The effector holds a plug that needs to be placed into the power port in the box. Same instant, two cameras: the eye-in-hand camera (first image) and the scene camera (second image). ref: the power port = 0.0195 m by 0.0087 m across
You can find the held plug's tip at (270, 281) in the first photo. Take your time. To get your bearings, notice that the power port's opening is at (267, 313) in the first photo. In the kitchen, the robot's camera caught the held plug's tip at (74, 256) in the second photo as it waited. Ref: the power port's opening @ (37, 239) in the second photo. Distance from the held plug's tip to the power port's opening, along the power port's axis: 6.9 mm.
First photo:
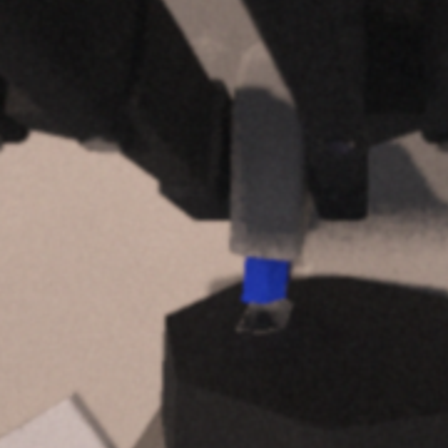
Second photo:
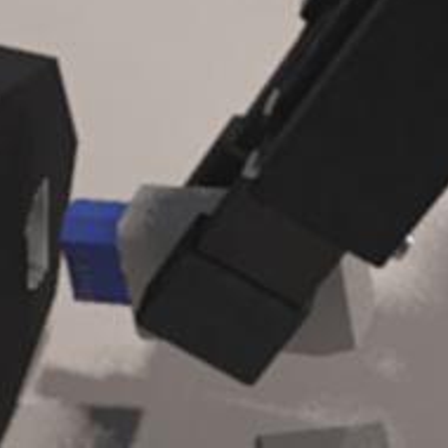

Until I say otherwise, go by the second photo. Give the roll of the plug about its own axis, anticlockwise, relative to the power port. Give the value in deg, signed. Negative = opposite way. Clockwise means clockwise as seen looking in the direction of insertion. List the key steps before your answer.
Across its tip, its midline runs from (65, 211) to (84, 299)
Matched to the power port, that would run from (65, 211) to (84, 299)
So it's rolled about 0°
Answer: 0
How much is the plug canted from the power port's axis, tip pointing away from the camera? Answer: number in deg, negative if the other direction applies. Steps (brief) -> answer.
If it were straight, the plug would be seen about 75° from end-on
It's seen about 67° from end-on
Its back end leans 75 - 67 = 8° nearer to the camera, so its tip points further from the camera
Answer: +8
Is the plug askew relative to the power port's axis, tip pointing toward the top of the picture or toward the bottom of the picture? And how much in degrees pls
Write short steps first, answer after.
Tip at (74, 256)
50 mm back along its center line: (350, 279)
If it were straight, that would be at (354, 321)
The difference has a component of 40.2 px toward the top of the picture
At about 6.06 px/mm, that's 40.2 / 6.06 = 6.6 mm
Its back end leans asin(6.6 / 50) = 8° that way, so its tip points toward the bottom of the picture
Answer: 8 deg down
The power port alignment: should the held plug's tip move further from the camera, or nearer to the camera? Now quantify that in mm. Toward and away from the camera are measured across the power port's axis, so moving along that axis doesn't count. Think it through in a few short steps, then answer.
The second photo: tip at (74, 256), power port at (37, 239)
The first photo: tip at (270, 281), power port at (267, 313)
Let g be the gap along the axis, d the offset away from the second photo's camera, and s the offset downward in the second photo
s ≈ 1.2 mm
In the second photo it looks 6.9 mm out along the axis: 0.96 g + 0.27 d = 6.9
In the first photo it looks 0.2 mm across the axis (right is positive): -0.63 d + 0.78 s = 0.2
Solving: g = 6.9 mm, d = 1.2 mm
Answer: 1.2 mm nearer
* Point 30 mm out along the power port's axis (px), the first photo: (276, 180)
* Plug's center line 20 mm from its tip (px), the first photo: (275, 198)
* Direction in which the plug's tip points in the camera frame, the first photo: [-0.10, 0.93, 0.34]
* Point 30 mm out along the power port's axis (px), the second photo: (202, 278)
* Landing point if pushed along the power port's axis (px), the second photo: (37, 247)
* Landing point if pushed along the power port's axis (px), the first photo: (268, 310)
